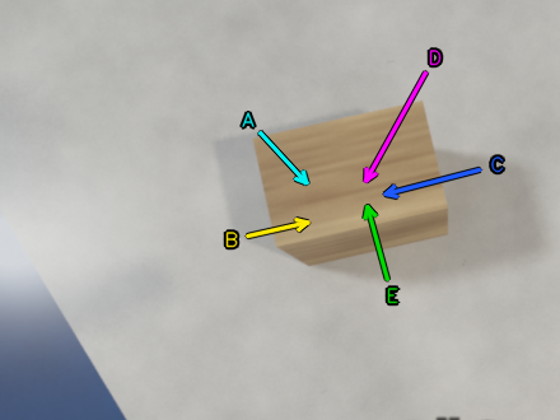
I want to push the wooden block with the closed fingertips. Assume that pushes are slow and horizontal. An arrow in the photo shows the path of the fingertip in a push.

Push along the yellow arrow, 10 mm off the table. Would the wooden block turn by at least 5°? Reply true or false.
false
